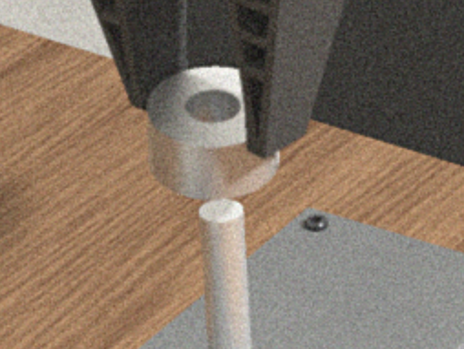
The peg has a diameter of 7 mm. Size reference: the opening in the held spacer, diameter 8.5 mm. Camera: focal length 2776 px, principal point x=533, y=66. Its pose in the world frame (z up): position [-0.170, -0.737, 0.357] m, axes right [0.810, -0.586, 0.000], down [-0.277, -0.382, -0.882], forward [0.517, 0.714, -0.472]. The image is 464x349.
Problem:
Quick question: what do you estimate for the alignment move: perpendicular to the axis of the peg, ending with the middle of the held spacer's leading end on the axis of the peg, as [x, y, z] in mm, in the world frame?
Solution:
[0.0, -1.2, 0.0]
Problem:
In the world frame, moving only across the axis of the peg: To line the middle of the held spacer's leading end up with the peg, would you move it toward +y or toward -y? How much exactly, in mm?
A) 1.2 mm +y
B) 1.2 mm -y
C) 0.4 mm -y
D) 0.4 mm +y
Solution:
B
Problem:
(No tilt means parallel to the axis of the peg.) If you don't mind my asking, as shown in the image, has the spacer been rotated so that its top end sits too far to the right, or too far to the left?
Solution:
Its top end sits 2° too far to the right.
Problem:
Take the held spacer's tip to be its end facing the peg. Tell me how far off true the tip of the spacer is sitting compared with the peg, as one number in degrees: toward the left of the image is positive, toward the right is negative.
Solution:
2°
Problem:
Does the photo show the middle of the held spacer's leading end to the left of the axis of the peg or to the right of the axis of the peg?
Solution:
left
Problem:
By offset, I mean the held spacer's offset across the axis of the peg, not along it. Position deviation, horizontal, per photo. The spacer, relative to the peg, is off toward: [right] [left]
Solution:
Left
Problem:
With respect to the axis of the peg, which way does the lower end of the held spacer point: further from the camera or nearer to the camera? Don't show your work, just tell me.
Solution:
further
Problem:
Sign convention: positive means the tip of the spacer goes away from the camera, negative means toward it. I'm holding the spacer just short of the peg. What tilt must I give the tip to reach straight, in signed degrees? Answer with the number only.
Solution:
-8
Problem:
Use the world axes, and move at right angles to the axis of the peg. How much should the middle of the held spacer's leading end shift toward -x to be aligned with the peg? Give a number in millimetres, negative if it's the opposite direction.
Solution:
0.0
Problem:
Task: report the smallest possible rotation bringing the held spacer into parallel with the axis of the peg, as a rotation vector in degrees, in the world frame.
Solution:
[-9, 2, 0]
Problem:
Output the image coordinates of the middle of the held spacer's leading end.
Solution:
x=213, y=160
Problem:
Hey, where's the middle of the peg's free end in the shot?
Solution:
x=221, y=210
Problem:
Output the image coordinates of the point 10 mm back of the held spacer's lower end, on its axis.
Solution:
x=213, y=109
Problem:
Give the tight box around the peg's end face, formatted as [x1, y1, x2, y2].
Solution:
[198, 199, 243, 222]
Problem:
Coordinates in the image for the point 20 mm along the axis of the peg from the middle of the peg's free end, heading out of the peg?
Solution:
x=214, y=99
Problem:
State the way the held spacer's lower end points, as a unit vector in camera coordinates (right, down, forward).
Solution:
[-0.06, 0.81, 0.59]
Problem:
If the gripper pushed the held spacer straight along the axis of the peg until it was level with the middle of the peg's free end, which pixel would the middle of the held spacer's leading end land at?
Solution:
x=216, y=207
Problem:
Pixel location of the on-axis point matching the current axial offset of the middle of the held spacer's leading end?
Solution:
x=218, y=163
